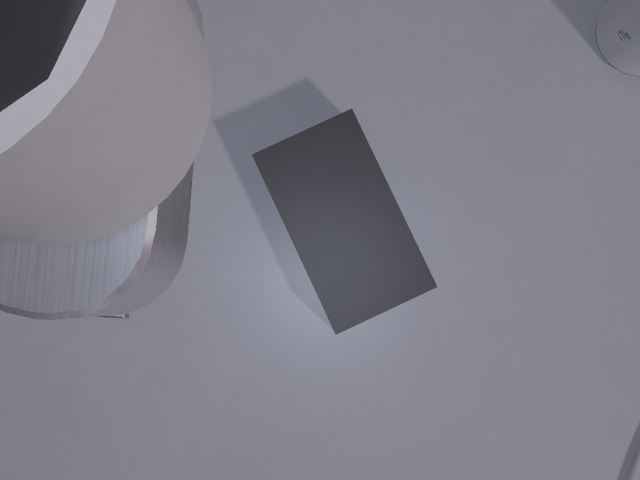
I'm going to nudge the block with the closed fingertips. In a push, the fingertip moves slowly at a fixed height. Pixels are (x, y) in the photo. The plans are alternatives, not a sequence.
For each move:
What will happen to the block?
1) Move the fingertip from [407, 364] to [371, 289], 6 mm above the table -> It slides along with almost no turn.
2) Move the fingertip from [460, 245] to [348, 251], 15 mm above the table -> It slides, and turns clockwise by about 35° (seen from above).
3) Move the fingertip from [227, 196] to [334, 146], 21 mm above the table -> It slides, and turns clockwise by about 40° (seen from above).
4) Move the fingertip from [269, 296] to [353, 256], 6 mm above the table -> It slides, and turns counterclockwise by about 25° (seen from above).
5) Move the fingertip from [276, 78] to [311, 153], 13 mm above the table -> It slides along with almost no turn.
